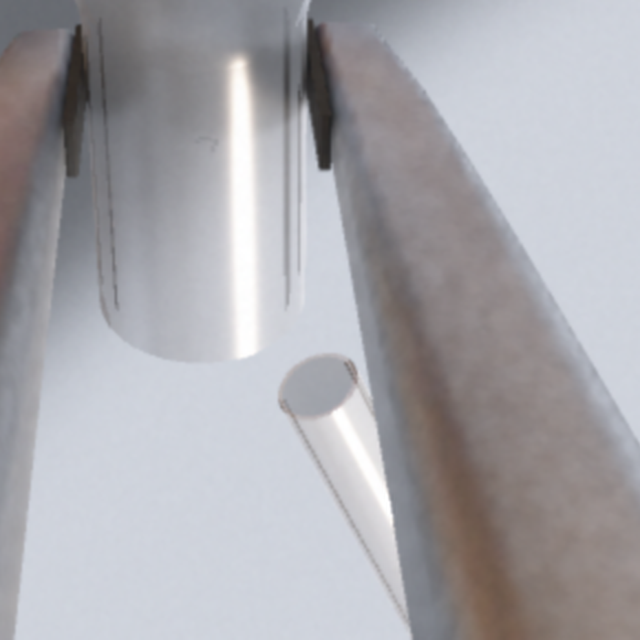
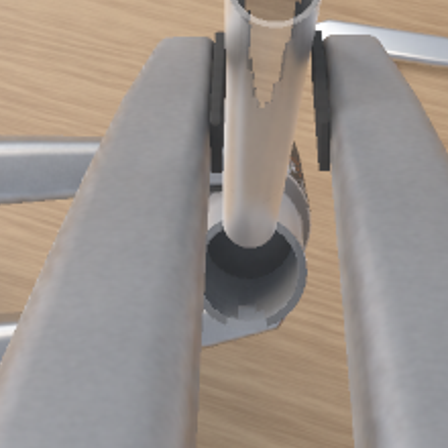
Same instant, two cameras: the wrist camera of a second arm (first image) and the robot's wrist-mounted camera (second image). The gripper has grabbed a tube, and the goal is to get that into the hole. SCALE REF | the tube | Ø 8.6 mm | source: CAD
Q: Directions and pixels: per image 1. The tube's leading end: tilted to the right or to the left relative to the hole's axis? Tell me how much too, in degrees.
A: Left, 21 degrees
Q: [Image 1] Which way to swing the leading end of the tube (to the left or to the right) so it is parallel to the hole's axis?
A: Right
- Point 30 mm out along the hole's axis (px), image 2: (248, 319)
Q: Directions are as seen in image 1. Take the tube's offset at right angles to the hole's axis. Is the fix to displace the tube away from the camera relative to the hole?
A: No
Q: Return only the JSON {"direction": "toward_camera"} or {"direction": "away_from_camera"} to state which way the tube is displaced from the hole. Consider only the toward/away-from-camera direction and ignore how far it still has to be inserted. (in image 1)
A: {"direction": "away_from_camera"}
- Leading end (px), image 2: (250, 220)
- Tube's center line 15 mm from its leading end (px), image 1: (368, 479)
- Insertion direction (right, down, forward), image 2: [-0.02, -0.06, 1.00]
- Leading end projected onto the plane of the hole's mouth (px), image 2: (250, 204)
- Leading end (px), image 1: (317, 386)
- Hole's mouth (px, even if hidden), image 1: (202, 293)
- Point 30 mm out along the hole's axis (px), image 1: (208, 519)
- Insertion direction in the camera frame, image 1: [-0.02, -0.88, -0.48]
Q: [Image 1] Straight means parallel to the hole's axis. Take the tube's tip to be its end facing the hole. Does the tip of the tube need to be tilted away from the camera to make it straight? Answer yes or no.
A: yes
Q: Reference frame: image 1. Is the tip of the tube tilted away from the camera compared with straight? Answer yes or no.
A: no
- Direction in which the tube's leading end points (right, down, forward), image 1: [-0.39, -0.78, -0.50]
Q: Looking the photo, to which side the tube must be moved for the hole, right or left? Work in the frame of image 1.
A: Left
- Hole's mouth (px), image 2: (248, 272)
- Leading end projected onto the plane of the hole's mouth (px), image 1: (319, 280)
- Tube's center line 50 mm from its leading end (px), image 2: (257, 150)
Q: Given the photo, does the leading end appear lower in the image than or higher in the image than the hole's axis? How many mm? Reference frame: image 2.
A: Higher, 11.4 mm
